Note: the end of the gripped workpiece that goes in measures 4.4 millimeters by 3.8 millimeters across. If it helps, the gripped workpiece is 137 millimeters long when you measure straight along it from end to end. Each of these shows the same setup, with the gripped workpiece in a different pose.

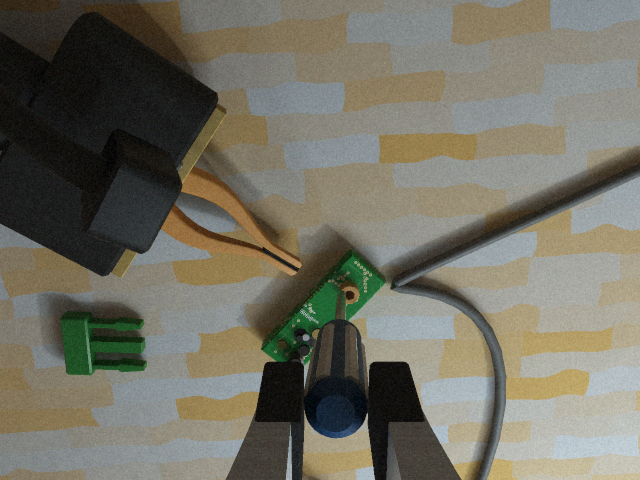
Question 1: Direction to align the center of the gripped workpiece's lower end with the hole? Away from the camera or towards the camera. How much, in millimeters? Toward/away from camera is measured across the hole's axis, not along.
away, 6.8 mm

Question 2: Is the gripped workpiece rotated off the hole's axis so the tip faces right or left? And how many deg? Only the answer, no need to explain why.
right, 2°

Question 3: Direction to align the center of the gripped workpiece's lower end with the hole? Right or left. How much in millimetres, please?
right, 3.8 mm

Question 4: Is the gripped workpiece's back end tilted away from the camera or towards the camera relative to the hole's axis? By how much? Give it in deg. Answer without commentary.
towards, 11°
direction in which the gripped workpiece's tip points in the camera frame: [0.05, -0.11, 0.99]

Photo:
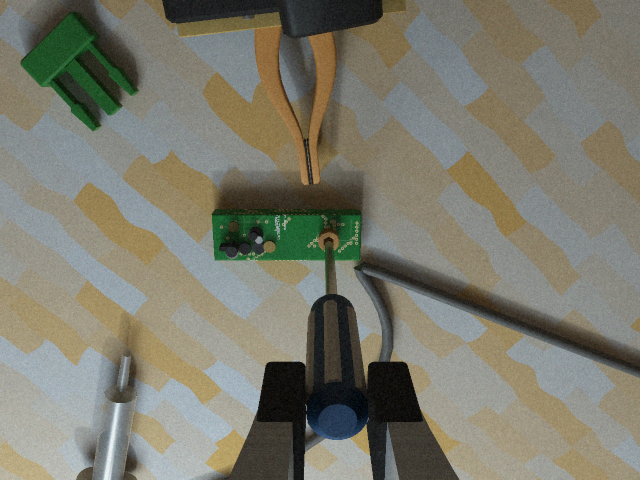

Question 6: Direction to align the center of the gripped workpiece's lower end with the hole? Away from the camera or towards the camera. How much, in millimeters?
0.0 mm

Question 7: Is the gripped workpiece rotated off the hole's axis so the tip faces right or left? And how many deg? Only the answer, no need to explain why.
0°

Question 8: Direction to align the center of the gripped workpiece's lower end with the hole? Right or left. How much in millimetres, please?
0.0 mm

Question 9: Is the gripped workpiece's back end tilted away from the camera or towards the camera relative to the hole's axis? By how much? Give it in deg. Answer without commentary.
0°
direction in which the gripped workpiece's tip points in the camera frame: [0.00, -0.30, 0.95]

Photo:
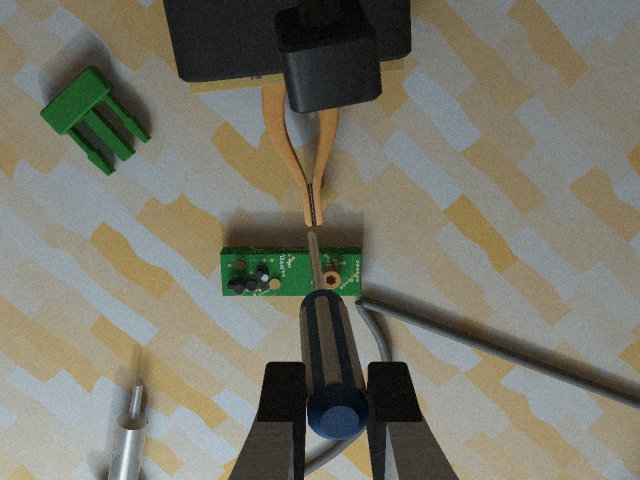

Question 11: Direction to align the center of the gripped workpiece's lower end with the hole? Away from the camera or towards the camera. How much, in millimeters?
away, 28.1 mm

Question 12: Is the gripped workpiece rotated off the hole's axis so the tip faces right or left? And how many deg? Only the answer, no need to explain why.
left, 4°

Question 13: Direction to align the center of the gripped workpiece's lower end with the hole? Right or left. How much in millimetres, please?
right, 9.4 mm

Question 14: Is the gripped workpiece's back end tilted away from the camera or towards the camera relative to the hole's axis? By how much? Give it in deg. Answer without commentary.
away, 2°
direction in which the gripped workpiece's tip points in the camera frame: [-0.06, -0.34, 0.94]

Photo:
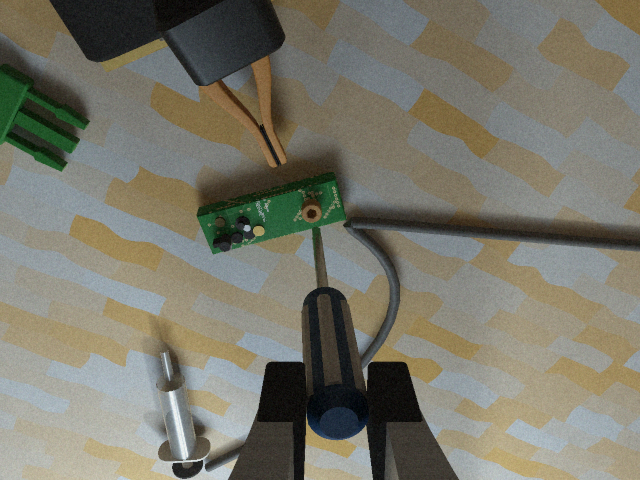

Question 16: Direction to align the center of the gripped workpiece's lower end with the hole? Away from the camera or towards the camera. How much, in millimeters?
away, 0.6 mm

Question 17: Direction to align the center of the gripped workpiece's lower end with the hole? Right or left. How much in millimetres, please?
left, 1.3 mm

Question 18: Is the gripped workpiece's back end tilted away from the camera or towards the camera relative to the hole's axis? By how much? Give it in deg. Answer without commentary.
towards, 9°
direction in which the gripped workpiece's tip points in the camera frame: [-0.05, -0.36, 0.93]

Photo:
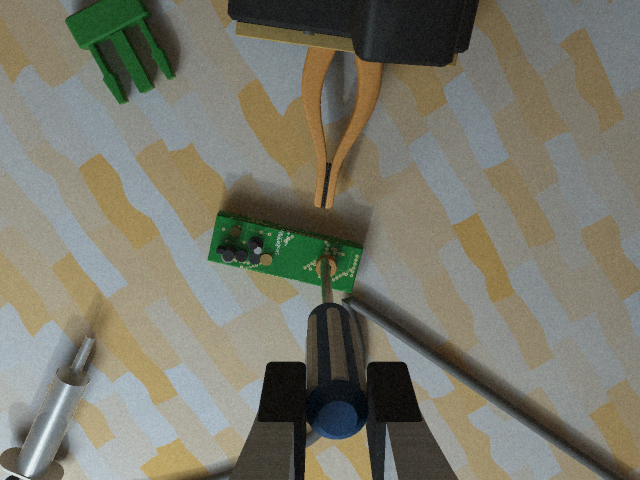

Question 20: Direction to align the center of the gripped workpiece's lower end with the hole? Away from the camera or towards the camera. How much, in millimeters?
away, 3.4 mm

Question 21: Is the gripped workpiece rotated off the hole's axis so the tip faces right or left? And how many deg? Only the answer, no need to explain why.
0°

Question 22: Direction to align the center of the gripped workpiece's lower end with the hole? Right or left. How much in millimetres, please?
right, 0.8 mm

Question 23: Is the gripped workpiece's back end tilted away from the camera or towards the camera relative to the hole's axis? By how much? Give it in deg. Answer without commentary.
0°
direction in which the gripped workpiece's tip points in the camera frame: [-0.02, -0.24, 0.97]

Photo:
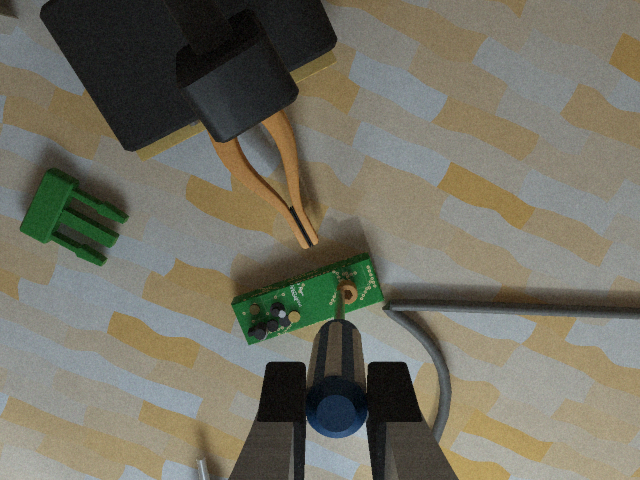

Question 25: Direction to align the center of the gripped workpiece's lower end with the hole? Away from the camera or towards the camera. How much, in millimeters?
away, 0.9 mm

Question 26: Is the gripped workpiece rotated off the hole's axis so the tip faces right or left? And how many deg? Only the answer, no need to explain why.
right, 1°

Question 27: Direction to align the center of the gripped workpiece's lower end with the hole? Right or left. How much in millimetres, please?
right, 3.2 mm

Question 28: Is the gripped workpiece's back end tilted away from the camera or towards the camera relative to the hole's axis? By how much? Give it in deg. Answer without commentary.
towards, 9°
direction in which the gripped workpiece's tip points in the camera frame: [0.04, -0.12, 0.99]
